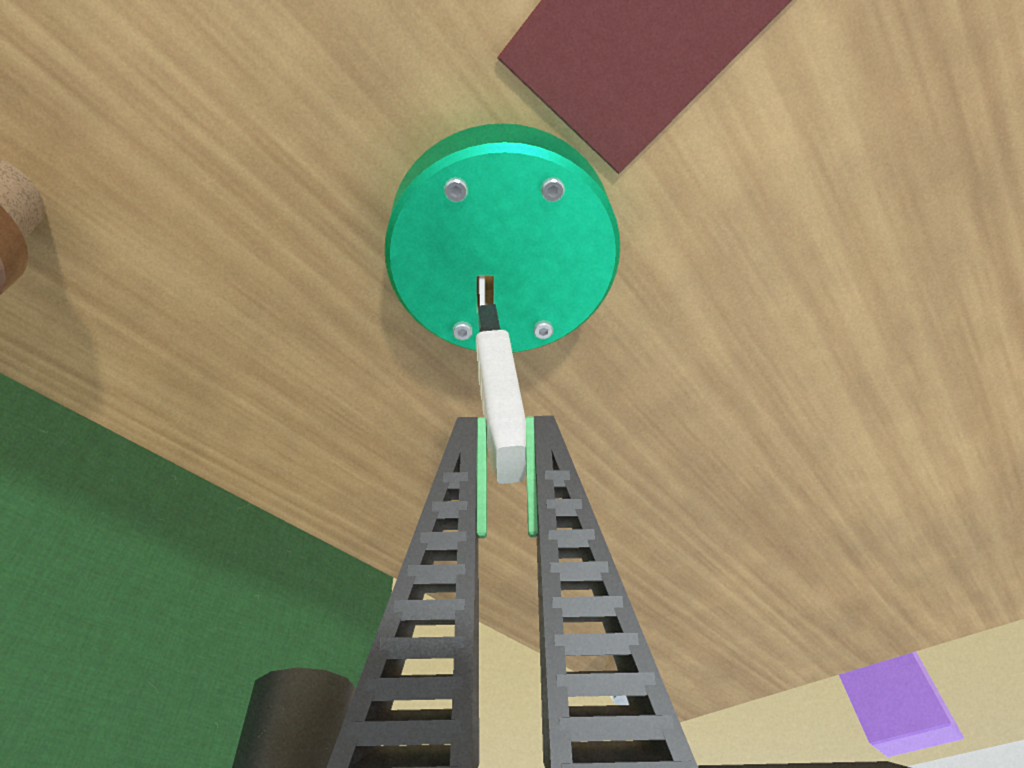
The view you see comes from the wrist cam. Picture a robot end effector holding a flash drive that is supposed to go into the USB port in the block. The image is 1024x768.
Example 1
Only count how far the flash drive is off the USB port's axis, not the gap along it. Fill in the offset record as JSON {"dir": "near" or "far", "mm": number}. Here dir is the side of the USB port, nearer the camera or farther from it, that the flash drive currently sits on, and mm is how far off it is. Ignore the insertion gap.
{"dir": "near", "mm": 4.0}

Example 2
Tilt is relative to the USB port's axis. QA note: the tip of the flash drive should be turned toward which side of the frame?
Right

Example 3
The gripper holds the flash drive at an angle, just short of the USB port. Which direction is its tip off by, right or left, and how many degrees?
Left, 5 degrees

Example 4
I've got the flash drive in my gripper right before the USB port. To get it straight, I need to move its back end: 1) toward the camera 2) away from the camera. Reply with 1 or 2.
1

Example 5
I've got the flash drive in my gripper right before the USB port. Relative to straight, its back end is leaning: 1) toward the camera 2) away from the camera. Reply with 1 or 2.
2

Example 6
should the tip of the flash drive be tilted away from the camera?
yes
